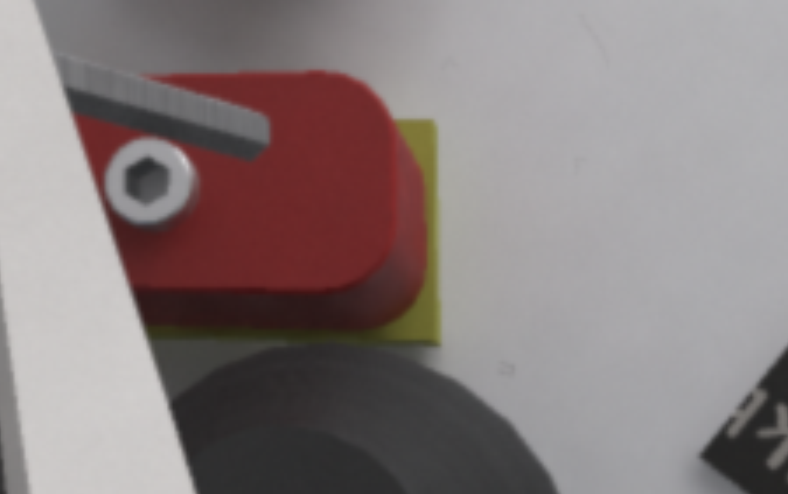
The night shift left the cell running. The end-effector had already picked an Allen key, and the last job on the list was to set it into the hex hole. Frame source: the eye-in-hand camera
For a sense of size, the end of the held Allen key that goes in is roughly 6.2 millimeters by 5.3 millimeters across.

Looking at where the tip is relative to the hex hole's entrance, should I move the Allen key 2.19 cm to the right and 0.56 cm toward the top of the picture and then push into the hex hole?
No. That move goes the wrong way. Swing the Allen key's tail end 27° to the right, pivoting on its tip. Twist it 4° clockwise, as seen from its tail end. Move the Allen key 2.19 cm to the left and 0.56 cm toward the top of the picture. Then push it straight in.
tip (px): (252, 136)
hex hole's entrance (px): (146, 180)
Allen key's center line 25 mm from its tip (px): (102, 93)
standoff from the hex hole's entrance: 4.20 cm
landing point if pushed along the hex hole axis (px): (313, 208)
